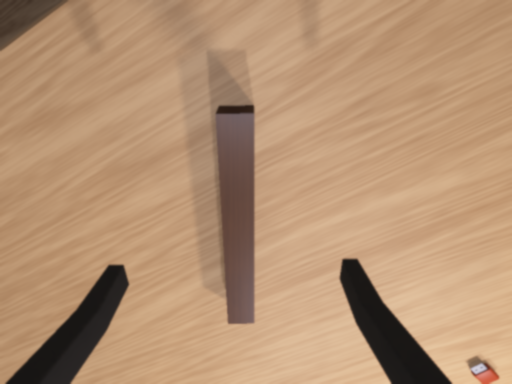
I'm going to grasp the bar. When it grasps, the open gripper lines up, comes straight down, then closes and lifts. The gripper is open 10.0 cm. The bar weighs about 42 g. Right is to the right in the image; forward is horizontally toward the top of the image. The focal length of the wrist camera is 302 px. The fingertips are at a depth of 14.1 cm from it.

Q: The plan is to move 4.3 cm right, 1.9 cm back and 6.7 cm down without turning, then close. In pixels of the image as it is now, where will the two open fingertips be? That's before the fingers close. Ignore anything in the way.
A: (229, 226) and (372, 223)

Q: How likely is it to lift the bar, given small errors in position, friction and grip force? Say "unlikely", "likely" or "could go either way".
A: unlikely

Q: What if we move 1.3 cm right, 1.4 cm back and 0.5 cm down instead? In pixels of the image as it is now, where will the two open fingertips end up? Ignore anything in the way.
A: (161, 288) and (358, 282)

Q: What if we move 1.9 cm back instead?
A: (134, 304) and (335, 298)

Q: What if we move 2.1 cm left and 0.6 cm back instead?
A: (84, 285) and (295, 280)
